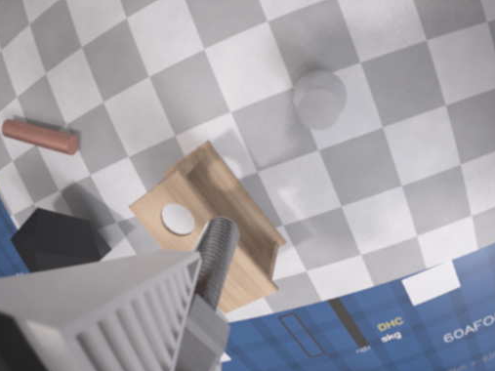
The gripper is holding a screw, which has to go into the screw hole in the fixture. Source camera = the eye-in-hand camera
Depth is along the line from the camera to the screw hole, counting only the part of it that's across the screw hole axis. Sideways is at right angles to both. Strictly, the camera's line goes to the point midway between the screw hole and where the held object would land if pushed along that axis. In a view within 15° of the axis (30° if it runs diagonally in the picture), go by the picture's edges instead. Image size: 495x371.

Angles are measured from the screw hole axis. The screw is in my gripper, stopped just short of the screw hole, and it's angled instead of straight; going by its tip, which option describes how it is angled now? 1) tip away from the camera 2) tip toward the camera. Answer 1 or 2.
1

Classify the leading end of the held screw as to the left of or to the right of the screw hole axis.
Right
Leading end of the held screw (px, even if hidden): x=222, y=231
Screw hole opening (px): x=177, y=220
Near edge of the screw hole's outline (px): x=184, y=207
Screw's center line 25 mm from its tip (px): x=208, y=263
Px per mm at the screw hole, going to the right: 2.2
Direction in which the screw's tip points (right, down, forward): [-0.06, -0.28, 0.96]
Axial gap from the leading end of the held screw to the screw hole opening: 0.16 cm
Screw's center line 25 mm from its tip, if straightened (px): x=206, y=265
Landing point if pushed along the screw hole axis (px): x=223, y=229
